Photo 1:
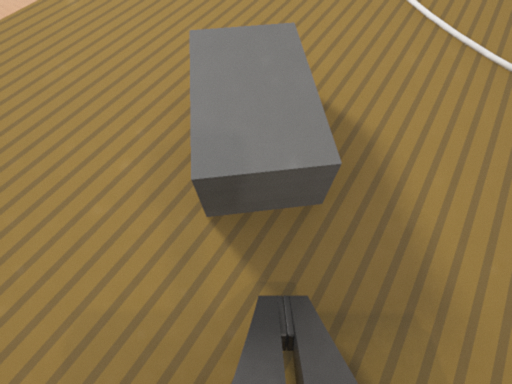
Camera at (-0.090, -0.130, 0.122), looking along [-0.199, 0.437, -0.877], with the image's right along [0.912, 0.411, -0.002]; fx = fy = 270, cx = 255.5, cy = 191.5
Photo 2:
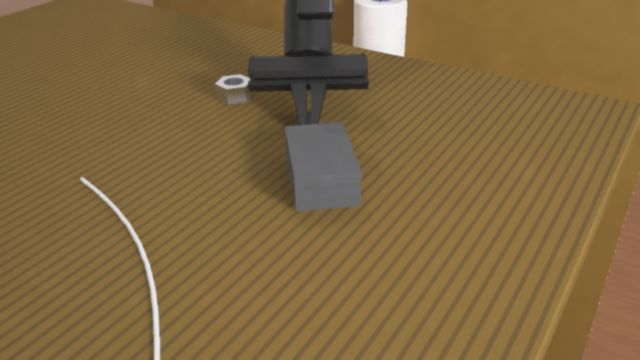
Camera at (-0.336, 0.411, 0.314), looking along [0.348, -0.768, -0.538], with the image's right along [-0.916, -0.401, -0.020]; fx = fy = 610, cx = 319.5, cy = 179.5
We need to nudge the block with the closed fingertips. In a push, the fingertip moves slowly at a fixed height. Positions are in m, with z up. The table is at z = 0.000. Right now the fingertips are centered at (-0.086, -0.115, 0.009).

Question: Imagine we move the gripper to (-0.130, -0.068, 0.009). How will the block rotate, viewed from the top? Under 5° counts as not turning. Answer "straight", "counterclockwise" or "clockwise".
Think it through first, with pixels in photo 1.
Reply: The push goes from (282, 302) to (235, 171).
In photo 1, it goes mostly up.
The center of mass is at (253, 113). Projected to the push's height, it's at (253, 124).
The push's line passes left of the center of mass.
Pushing up, left of the center of mass, turns it clockwise.
Answer: clockwise
